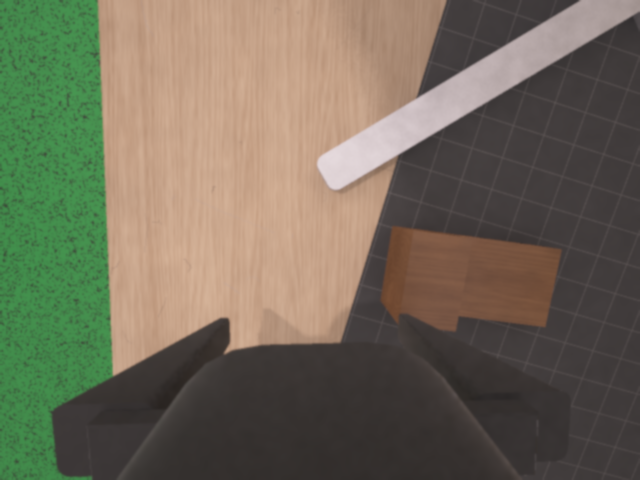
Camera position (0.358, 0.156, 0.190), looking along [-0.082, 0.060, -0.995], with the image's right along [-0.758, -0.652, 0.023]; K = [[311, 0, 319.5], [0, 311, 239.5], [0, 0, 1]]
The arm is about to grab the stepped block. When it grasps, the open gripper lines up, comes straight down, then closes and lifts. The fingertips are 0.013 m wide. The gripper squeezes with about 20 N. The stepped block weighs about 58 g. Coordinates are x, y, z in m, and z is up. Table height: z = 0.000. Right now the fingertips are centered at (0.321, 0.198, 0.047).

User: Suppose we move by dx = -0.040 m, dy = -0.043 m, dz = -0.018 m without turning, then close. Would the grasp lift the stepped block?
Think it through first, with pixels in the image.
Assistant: Open fingertips: (348, 303) and (495, 300)
Their height above the table: 0.029 m
Way in: clear.
The fingers overlap it by 0.012 m from their tips.
Width at the pads: 0.031 m
Once gripped, the pads press on it about 10° from head-on.
Weight: about 58 g
Center of mass: (451, 275), 0.025 m horizontally from the middle of where it's gripped
The pads can hold that.
Answer: Yes

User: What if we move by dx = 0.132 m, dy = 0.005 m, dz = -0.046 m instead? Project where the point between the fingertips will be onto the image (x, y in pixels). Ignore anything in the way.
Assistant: (138, 165)

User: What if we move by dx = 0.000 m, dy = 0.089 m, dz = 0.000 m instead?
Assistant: (197, 461)
